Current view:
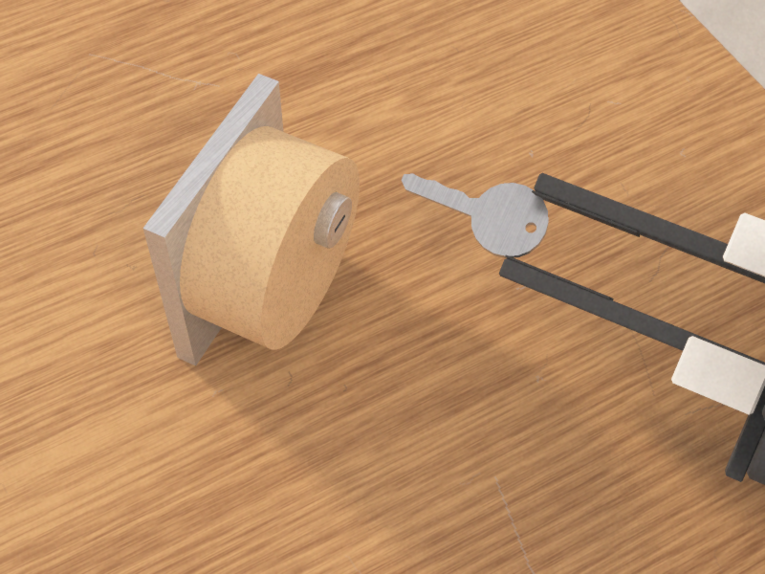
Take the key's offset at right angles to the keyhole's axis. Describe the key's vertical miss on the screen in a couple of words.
Too far up
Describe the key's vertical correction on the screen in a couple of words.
Move it down
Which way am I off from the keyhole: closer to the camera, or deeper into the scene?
Deeper into the scene.
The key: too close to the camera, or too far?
Too far
